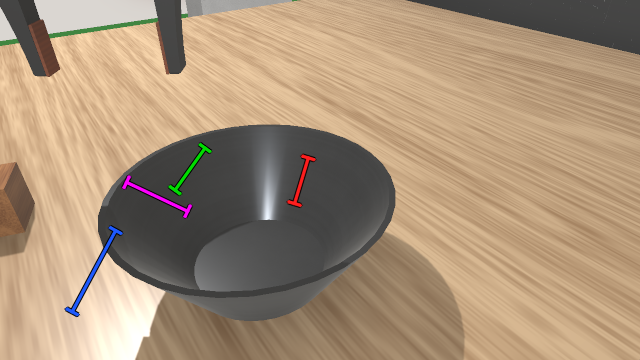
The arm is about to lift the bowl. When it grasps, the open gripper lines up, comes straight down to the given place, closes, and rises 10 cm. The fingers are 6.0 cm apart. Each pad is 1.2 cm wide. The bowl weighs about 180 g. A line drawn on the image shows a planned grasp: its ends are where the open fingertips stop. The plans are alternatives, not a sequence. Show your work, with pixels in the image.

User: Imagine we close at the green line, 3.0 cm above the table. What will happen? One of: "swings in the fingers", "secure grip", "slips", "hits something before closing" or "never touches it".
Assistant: Open fingertips: (175, 190) and (205, 148)
Way in: a finger hits the bowl at (159, 152).
Answer: hits something before closing

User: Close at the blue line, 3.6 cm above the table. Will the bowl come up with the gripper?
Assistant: Open fingertips: (115, 230) and (72, 311)
Way in: a finger hits the bowl at (107, 195).
Answer: No
